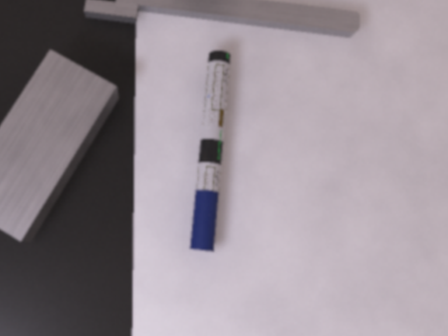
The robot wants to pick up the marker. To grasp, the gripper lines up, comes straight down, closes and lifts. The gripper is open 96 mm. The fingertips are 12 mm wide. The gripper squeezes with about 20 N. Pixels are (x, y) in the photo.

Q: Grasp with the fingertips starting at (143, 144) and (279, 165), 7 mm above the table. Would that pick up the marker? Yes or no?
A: Yes
